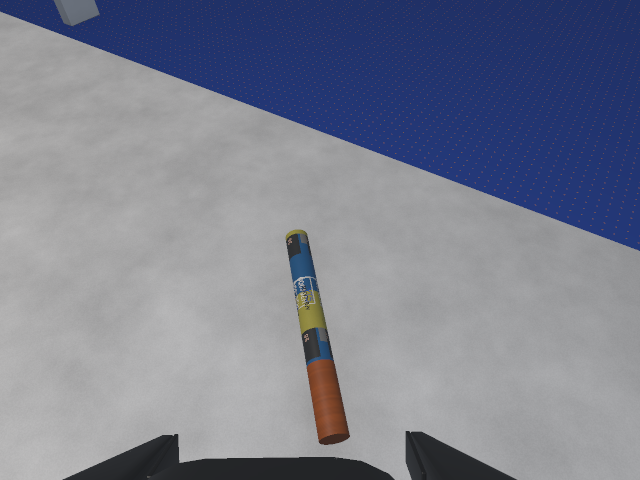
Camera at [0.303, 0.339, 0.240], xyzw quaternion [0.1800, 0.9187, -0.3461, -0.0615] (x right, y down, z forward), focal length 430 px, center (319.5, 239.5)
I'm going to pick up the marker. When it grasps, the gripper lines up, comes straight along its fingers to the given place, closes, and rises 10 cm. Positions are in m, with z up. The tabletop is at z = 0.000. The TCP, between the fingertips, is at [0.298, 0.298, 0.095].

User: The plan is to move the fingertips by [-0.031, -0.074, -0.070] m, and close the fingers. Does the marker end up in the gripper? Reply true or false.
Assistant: false
